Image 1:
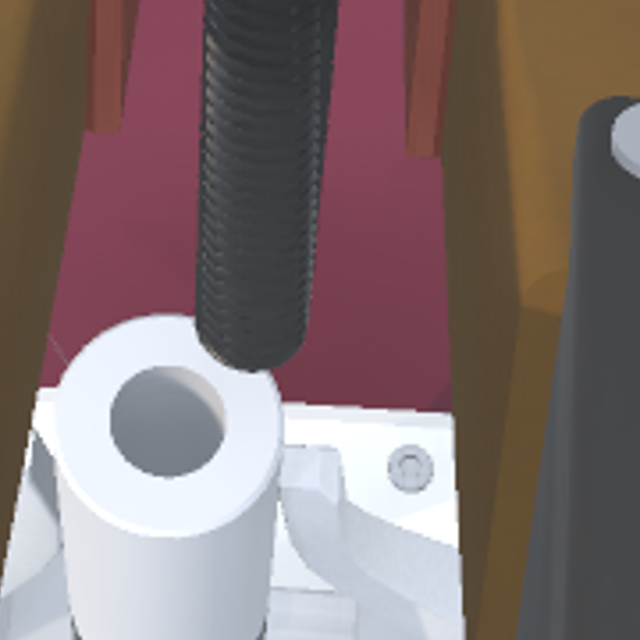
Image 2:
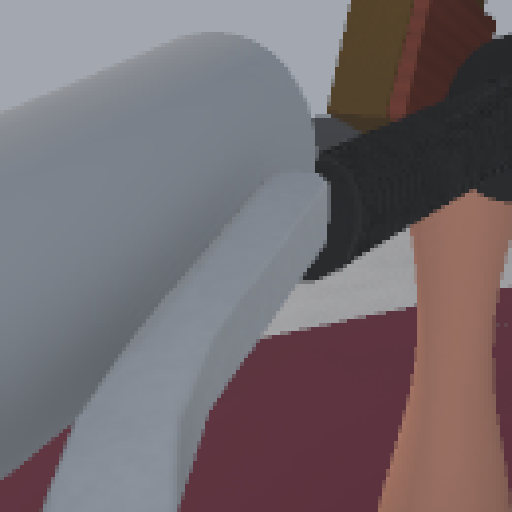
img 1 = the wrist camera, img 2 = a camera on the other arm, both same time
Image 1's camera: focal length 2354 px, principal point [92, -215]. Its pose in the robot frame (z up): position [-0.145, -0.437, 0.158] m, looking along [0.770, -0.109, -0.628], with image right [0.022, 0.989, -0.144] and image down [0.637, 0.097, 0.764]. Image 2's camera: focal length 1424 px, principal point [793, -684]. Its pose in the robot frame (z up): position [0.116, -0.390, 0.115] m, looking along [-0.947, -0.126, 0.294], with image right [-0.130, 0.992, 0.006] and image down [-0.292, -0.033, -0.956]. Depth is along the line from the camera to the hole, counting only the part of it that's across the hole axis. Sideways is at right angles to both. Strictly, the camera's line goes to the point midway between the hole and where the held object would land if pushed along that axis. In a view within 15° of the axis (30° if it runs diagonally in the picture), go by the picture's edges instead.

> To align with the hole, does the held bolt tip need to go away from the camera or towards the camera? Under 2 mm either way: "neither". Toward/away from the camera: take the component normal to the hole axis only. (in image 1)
Towards

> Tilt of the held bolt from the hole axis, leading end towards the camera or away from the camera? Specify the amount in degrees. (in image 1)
Towards, 7 degrees
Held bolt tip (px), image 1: [251, 325]
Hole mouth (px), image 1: [167, 420]
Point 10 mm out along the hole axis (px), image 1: [167, 361]
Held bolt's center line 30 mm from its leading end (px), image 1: [267, 61]
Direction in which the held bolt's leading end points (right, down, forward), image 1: [0.02, 0.69, 0.72]
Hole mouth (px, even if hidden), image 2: [206, 159]
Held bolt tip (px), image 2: [308, 220]
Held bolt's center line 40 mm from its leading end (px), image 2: [487, 129]
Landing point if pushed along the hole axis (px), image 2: [269, 249]
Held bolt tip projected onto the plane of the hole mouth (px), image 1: [249, 359]
